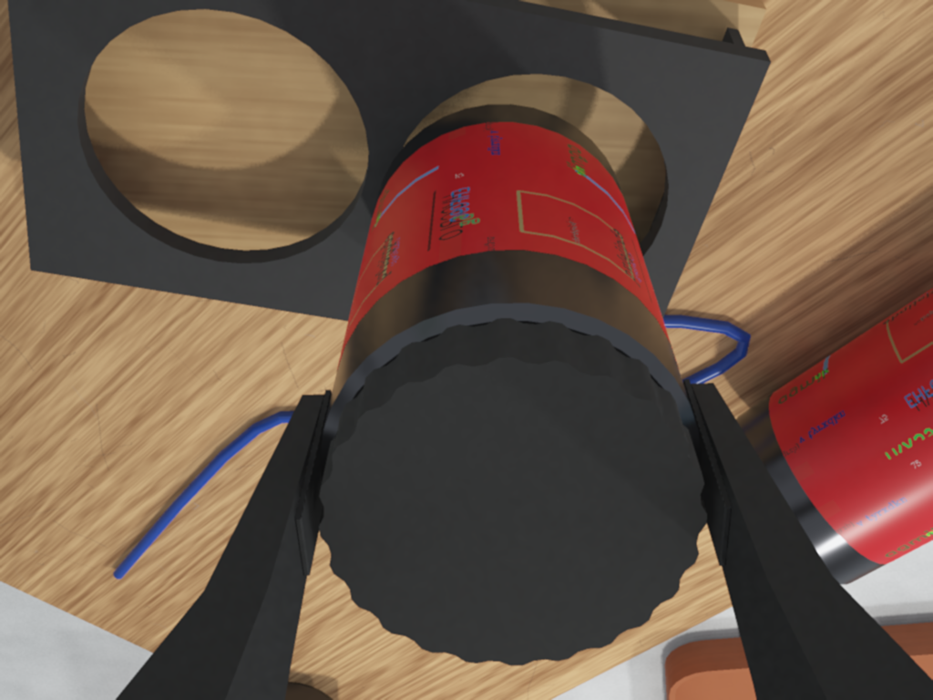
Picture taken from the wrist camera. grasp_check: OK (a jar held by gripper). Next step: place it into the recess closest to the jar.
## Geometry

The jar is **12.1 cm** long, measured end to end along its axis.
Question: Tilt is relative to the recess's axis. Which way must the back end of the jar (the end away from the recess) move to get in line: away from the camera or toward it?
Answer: Away from the camera
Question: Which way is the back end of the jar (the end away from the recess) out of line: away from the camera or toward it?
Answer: Toward it
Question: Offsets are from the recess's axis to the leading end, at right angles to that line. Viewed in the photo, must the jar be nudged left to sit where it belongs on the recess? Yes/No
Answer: No
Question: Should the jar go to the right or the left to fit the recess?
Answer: It should go to the right.
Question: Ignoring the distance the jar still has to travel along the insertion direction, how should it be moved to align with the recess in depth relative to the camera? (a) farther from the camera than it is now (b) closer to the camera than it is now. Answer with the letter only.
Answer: b
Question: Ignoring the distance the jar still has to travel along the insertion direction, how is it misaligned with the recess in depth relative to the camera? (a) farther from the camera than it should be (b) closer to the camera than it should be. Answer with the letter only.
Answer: a
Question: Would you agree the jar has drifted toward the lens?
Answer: No
